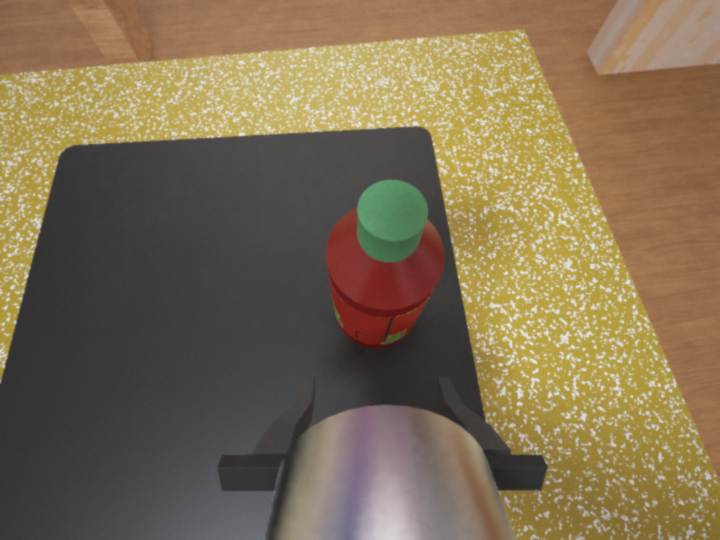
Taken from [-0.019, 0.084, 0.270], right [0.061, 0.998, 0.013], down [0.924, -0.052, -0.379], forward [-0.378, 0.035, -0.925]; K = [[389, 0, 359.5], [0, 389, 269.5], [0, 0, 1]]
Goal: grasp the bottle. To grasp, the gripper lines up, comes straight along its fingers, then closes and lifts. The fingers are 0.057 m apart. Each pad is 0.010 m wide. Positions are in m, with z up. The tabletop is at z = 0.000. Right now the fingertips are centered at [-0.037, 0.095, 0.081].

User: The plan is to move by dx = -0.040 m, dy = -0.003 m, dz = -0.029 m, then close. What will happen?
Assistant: A finger hits the bottle on the way in.

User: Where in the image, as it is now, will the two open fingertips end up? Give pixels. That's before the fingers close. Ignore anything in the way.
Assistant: [312, 319] and [411, 319]

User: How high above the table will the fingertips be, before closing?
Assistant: 0.051 m

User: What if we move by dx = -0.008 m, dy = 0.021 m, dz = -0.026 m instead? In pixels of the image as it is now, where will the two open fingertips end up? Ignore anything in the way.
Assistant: [359, 373] and [464, 373]

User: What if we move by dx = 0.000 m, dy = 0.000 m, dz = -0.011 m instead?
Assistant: [317, 388] and [432, 388]
